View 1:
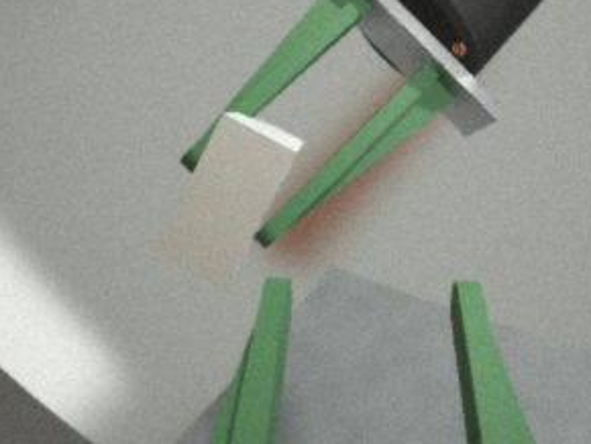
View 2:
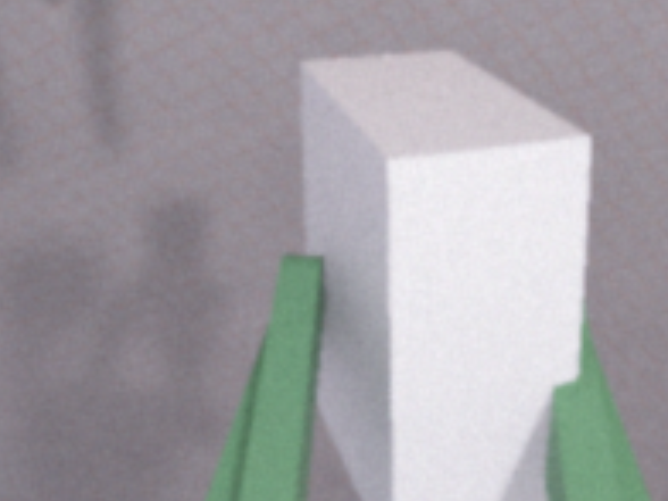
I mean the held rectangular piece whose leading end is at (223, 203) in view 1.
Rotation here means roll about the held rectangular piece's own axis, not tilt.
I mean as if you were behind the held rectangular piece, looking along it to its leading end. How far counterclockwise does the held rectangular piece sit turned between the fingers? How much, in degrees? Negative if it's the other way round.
-18

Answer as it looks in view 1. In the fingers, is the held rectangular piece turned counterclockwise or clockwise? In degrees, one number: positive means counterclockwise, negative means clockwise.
18

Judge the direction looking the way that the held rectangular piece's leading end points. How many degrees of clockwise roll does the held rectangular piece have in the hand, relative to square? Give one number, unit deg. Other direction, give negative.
18
